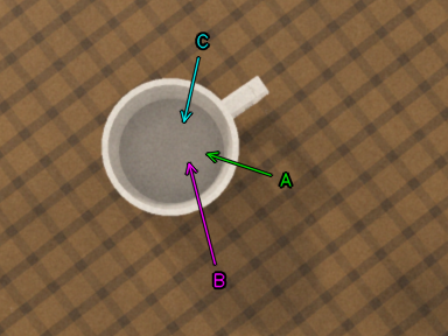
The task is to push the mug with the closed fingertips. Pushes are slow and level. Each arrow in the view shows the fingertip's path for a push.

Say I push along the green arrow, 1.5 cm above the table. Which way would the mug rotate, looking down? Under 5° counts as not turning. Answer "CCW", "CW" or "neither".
neither
